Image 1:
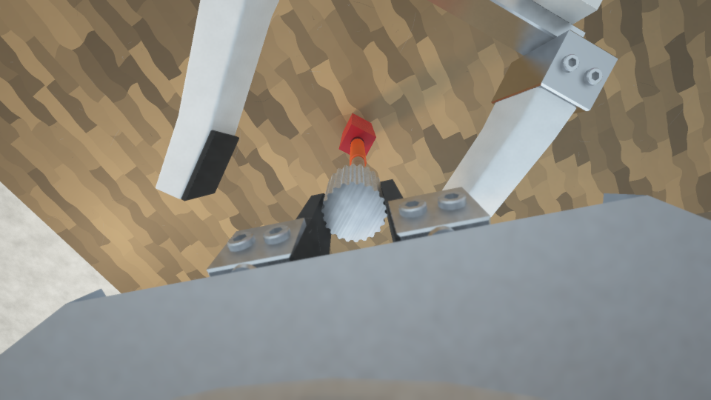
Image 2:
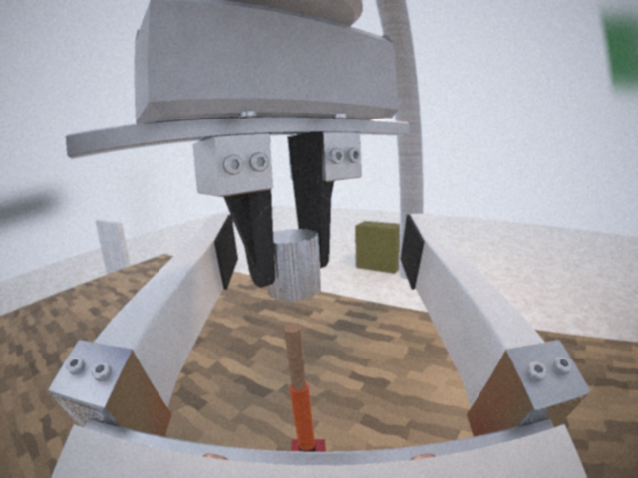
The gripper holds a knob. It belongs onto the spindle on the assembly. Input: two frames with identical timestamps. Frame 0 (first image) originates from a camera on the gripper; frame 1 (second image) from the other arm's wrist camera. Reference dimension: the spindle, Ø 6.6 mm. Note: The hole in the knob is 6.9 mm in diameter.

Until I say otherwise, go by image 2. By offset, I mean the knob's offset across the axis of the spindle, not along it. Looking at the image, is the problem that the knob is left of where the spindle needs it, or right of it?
It's right of it.

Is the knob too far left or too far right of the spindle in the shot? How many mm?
Right, 2.3 mm

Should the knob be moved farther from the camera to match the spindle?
Yes

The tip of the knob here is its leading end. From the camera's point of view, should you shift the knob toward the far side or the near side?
The far side
